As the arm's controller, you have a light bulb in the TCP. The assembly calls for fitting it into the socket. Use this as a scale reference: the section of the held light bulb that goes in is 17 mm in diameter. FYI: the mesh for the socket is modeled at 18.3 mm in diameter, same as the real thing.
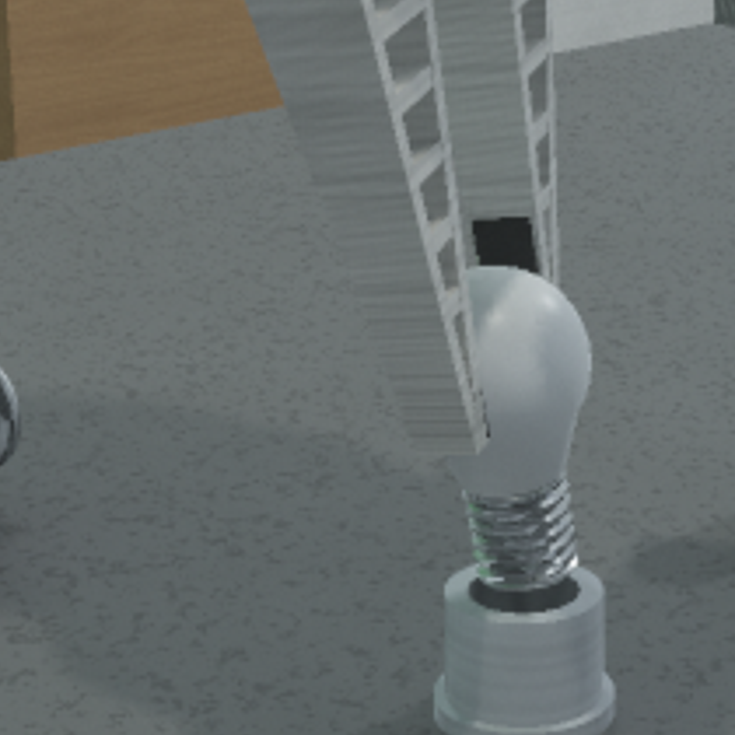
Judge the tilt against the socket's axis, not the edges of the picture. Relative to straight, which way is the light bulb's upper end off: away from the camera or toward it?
Its upper end is off toward the camera.

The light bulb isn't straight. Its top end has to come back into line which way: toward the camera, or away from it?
away

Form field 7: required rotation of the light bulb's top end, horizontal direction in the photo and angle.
Right, 8°
